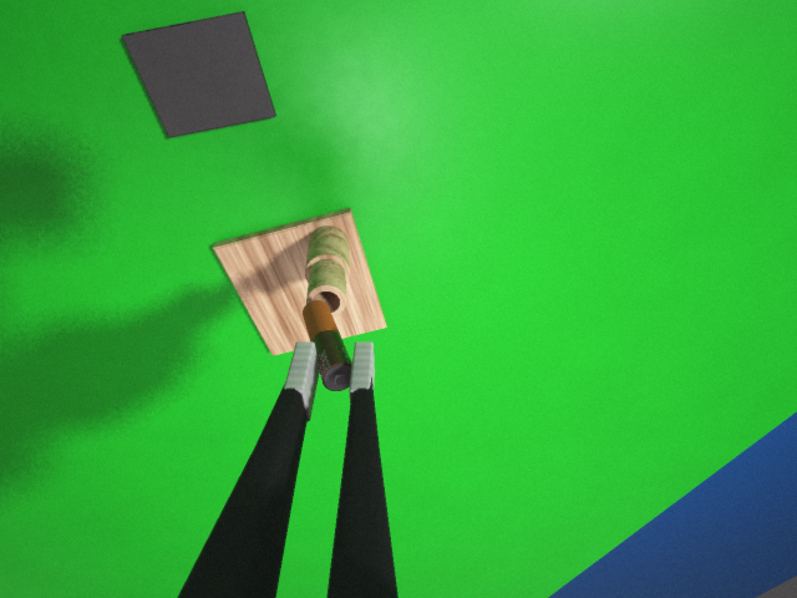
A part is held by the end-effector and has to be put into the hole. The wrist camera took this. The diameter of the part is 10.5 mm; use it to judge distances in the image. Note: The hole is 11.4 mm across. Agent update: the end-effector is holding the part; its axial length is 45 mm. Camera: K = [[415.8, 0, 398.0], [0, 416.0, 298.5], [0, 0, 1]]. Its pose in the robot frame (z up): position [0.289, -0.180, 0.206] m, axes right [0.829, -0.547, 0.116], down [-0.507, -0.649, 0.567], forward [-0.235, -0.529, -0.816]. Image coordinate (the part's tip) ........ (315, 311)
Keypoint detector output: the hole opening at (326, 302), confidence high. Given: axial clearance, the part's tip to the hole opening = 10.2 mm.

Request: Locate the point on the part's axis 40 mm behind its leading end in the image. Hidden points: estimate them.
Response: (337, 370)
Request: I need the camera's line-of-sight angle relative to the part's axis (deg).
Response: 29°
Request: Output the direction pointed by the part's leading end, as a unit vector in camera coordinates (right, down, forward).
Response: [-0.33, -0.43, 0.84]
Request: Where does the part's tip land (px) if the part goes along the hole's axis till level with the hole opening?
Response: (317, 297)
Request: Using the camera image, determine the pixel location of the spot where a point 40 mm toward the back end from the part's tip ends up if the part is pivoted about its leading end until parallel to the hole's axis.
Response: (310, 387)
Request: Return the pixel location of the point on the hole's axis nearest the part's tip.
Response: (325, 317)
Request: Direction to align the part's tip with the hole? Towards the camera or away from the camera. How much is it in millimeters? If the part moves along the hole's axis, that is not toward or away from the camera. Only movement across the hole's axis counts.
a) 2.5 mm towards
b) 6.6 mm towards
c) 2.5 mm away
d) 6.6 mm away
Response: c
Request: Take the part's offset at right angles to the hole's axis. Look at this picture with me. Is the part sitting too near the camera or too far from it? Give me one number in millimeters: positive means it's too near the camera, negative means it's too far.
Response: +2.5 mm
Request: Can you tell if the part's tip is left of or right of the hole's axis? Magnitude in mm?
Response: left, 3.9 mm
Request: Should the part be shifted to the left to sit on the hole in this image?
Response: No
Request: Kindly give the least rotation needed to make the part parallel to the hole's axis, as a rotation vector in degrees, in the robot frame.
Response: [-1, -15, 0]
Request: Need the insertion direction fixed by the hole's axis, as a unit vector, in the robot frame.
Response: [0.00, 0.00, -1.00]
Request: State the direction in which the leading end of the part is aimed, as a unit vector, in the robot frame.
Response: [-0.25, 0.02, -0.97]
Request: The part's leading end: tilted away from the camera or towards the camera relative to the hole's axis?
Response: away
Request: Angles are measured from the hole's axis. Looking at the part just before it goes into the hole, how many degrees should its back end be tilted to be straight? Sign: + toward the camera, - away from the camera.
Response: -9°
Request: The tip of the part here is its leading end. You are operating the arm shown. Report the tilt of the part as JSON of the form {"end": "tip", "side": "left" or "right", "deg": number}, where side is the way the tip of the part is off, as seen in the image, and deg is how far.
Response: {"end": "tip", "side": "left", "deg": 11}
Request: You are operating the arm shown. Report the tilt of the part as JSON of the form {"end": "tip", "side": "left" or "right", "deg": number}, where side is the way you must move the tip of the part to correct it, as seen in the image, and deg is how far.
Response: {"end": "tip", "side": "right", "deg": 11}
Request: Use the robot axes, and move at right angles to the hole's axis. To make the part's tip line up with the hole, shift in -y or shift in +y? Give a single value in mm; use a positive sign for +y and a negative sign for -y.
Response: -4.5
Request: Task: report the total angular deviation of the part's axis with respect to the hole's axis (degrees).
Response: 15°
